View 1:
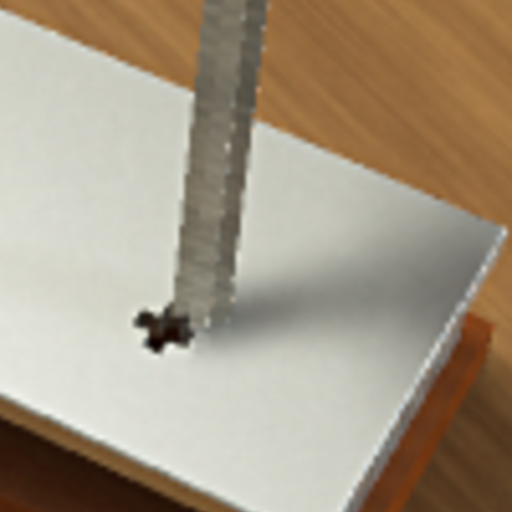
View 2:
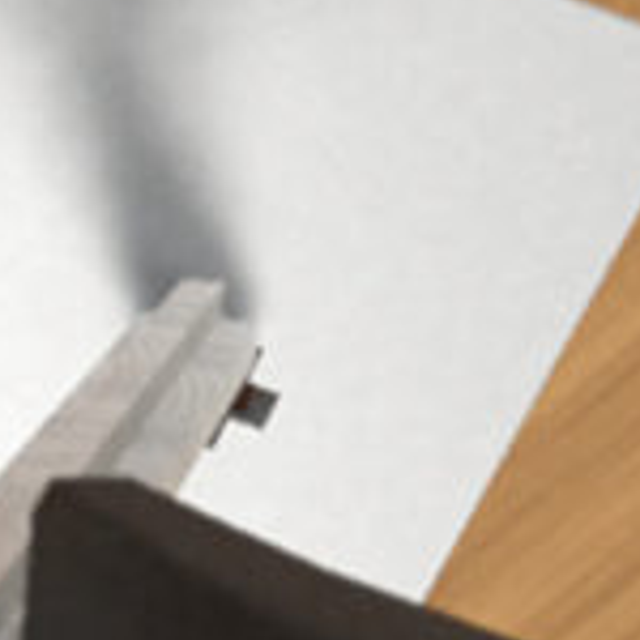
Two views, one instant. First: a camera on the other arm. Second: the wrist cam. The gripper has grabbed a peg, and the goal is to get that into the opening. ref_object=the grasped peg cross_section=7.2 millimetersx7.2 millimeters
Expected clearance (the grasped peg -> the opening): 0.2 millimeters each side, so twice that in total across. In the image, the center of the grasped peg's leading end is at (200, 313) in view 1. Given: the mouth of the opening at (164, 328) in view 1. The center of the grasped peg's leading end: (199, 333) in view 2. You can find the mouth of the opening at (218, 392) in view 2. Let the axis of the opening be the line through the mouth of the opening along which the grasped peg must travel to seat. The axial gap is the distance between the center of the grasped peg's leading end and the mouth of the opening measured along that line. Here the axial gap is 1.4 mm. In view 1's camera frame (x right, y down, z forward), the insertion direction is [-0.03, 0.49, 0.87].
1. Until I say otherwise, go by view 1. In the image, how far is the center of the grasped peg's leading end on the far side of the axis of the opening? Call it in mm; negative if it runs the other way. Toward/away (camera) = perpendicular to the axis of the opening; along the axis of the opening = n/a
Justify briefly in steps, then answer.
View 1: tip at (200, 313), opening at (164, 328)
View 2: tip at (199, 333), opening at (218, 392)
Let g be the gap along the axis, d the offset away from view 1's camera, and s the offset to the right in view 1
s ≈ 4.4 mm
In view 1 it looks 2.1 mm out along the axis: 0.58 g + 0.81 d - 0.01 s = 2.1
In view 2 it looks -3.5 mm out along the axis: 0.36 g - 0.65 d - 0.67 s = -3.5
Solving: g = 1.4 mm, d = 1.6 mm
Final answer: 1.6
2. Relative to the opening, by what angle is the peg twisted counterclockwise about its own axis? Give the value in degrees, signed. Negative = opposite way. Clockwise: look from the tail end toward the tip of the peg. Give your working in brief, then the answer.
Across its tip, its midline runs from (172, 309) to (229, 317)
Matched to the opening, that would run from (175, 304) to (226, 322)
So it's rolled about 20° counterclockwise
Final answer: 20
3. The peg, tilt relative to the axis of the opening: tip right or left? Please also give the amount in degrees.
2° left
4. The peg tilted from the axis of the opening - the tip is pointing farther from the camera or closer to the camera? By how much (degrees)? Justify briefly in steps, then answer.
Tip at (200, 313)
30 mm back along its center line: (225, 94)
If it were straight, that would be at (213, 156)
The difference has a component of 75.3 px farther from the camera
At about 6.76 px/mm, that's 75.3 / 6.76 = 11.1 mm
Its tail end leans asin(11.1 / 30) = 22° that way, so its tip points closer to the camera
Final answer: 22° closer
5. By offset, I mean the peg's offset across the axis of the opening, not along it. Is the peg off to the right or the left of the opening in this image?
The right
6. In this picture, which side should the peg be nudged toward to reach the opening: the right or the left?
It should be nudged toward the left.
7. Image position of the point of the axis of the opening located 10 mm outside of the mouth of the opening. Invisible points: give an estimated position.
(166, 280)
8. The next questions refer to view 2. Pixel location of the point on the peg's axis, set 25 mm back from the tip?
(133, 423)
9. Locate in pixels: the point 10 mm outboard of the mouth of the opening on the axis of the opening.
(262, 433)
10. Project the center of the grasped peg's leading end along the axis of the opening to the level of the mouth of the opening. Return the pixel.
(193, 328)
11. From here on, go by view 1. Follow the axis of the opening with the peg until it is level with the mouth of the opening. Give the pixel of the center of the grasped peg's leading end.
(200, 320)
